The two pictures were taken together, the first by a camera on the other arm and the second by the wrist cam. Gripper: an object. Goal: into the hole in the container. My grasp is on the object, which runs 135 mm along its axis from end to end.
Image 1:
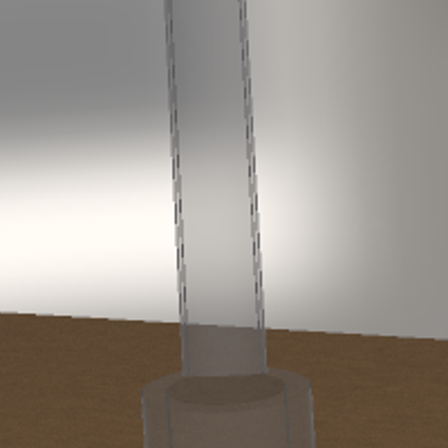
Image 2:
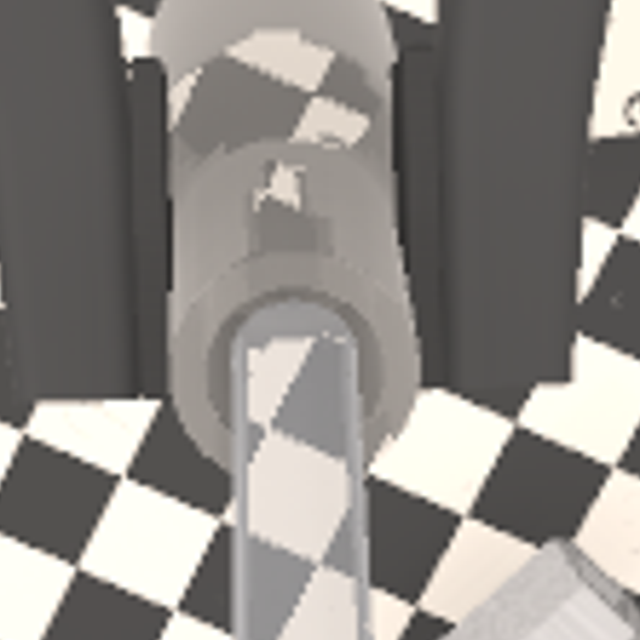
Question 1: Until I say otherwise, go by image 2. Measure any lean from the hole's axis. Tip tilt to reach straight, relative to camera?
13° away from the camera.
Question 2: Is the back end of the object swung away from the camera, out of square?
Yes
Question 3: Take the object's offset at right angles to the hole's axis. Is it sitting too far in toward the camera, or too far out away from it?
Too far in toward the camera
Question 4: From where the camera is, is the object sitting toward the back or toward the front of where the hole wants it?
front
